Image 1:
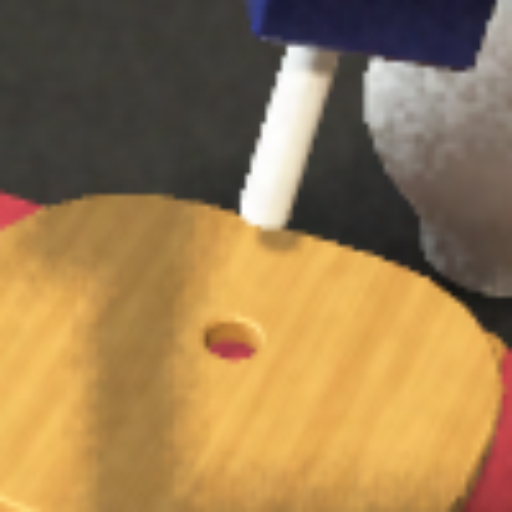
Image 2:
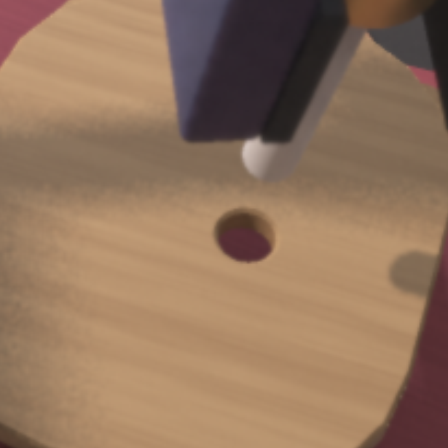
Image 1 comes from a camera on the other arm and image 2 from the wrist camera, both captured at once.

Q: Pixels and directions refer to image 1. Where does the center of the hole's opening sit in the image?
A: (233, 337)

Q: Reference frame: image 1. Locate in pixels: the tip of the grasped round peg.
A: (264, 212)

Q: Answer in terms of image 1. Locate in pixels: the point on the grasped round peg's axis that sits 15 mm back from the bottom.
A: (302, 86)

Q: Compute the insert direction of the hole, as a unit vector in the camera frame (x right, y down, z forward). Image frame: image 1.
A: [-0.06, 0.74, 0.67]

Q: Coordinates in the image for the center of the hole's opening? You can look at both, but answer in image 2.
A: (246, 235)

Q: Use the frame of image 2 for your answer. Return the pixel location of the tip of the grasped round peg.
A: (270, 157)

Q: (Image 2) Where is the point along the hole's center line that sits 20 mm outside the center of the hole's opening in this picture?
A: (270, 115)

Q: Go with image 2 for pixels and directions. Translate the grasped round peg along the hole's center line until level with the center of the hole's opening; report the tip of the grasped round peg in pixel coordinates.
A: (250, 253)

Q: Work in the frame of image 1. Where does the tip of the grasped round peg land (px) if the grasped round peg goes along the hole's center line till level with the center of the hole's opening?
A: (253, 337)

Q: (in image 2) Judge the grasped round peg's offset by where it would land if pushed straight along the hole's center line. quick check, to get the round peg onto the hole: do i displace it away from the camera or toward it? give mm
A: away from the camera, 1.8 mm

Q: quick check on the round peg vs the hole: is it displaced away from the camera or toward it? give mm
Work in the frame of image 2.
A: toward the camera, 1.8 mm

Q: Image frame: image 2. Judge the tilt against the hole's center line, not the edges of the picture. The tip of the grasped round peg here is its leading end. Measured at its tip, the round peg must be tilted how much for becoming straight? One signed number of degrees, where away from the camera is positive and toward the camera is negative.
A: -9°

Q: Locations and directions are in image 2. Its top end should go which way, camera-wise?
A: Away from the camera.

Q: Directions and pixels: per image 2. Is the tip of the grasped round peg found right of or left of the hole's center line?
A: right

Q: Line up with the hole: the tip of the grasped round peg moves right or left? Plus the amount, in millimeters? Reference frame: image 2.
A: left, 0.7 mm

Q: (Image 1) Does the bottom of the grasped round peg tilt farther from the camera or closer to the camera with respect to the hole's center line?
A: closer

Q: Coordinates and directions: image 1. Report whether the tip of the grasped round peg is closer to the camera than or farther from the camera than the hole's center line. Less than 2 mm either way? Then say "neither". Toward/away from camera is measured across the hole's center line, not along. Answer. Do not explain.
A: neither

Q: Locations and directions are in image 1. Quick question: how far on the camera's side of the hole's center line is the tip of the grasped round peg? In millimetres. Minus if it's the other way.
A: -0.3

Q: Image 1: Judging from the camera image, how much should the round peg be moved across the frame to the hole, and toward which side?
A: 2.0 mm toward the left

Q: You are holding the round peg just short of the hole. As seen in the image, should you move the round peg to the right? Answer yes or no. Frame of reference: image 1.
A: No
